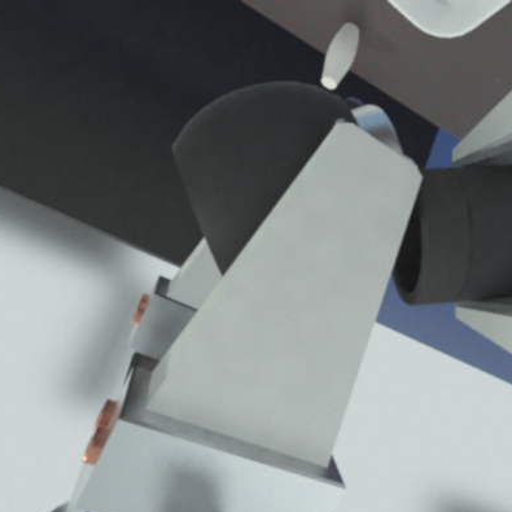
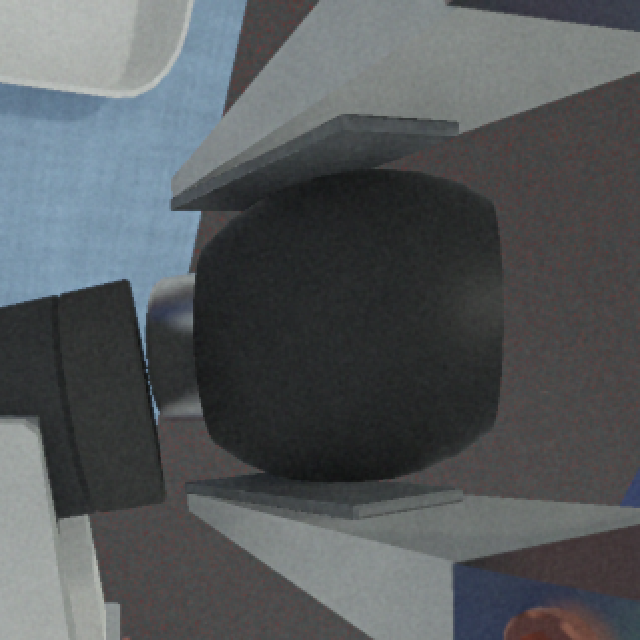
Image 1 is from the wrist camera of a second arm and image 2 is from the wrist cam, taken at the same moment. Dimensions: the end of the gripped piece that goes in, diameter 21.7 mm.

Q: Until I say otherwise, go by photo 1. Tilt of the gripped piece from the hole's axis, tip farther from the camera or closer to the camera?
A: Farther
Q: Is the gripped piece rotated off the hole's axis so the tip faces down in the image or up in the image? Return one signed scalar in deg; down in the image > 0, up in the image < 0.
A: -15
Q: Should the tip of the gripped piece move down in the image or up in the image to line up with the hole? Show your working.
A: Tip at (384, 156), hole at (403, 239)
Gap along the axis ≈ 3.0 mm
Pushed straight in, it lands at (398, 155)
Its miss has a component of 83.9 px up in the image
Scale that way ≈ 4.73 px/mm
Offset = 83.9 / 4.73 = 17.7 mm
So: Down
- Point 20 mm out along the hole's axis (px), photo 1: (312, 245)
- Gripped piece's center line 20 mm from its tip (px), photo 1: (297, 185)
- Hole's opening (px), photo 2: (148, 391)
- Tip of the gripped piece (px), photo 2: (164, 351)
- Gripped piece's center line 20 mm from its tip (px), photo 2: (306, 337)
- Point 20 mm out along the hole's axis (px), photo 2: (310, 361)
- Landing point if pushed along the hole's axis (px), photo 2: (144, 355)
